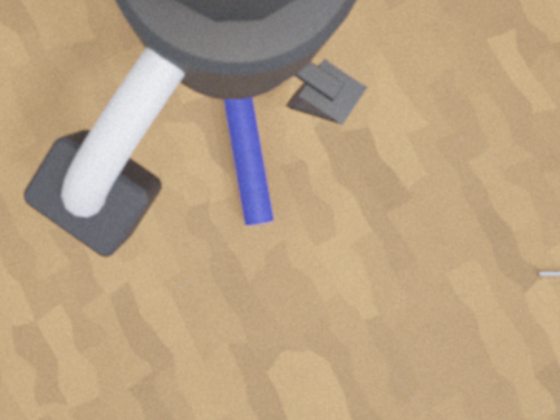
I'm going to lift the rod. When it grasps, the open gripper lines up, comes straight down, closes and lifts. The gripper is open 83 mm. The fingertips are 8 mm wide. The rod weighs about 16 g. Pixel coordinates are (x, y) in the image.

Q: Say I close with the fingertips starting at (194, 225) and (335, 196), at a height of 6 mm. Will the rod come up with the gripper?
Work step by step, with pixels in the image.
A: Way in: clear.
The fingers overlap it by 11 mm from their tips.
Width at the pads: 16 mm
Once gripped, the pads press on it head-on.
Weight: about 16 g
Center of mass: (247, 151), 35 mm horizontally from the middle of where it's gripped
The pads can hold that.
Answer: Yes.
